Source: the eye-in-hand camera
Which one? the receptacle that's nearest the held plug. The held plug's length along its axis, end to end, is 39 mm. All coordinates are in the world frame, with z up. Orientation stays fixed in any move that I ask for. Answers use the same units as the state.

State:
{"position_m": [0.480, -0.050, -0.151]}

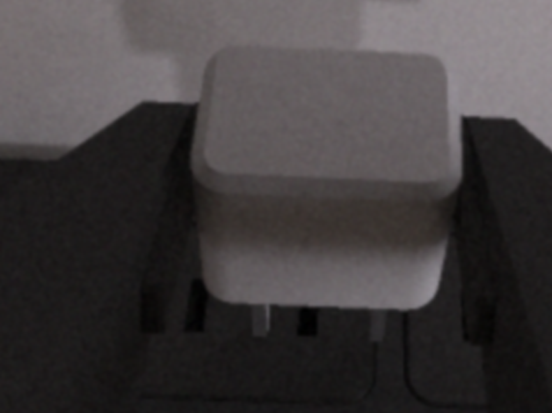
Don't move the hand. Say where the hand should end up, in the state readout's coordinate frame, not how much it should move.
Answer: [0.480, -0.050, -0.151]
